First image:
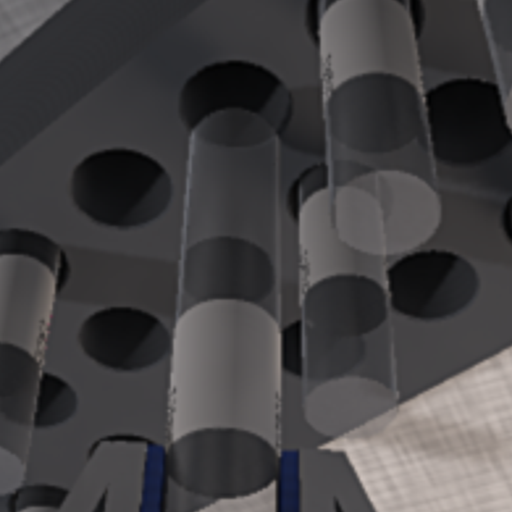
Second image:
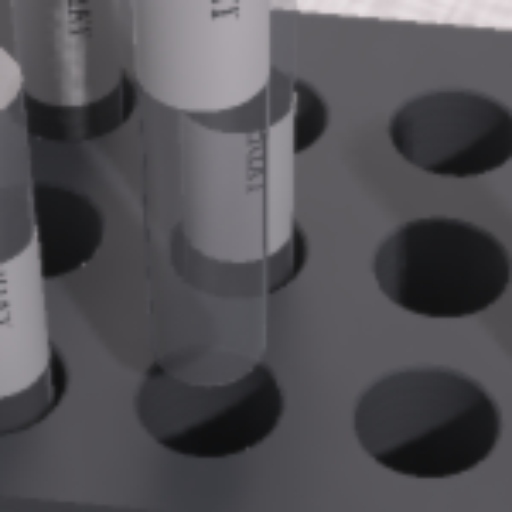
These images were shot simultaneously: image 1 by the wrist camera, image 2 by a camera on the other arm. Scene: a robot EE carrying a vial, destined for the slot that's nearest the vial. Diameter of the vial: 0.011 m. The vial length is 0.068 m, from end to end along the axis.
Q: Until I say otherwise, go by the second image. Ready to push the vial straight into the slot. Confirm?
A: Yes. It's lined up and straight, so slide it straight in.
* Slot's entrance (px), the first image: (235, 106)
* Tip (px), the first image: (234, 140)
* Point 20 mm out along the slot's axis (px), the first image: (232, 206)
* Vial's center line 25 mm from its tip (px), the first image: (229, 278)
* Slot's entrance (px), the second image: (209, 399)
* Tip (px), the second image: (208, 347)
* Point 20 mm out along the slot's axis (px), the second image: (206, 251)
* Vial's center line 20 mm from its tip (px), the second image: (205, 191)
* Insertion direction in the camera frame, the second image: [-0.04, 0.67, 0.74]
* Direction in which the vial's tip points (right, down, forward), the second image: [-0.04, 0.67, 0.74]
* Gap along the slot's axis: 7 mm
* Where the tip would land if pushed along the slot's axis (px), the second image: (209, 399)
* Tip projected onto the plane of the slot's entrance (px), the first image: (236, 106)
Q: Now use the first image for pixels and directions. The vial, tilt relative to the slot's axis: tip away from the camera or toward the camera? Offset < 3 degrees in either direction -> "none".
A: none
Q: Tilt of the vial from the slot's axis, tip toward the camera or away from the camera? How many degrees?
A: 0.0 degrees
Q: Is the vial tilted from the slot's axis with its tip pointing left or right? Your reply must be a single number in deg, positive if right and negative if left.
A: 0.1
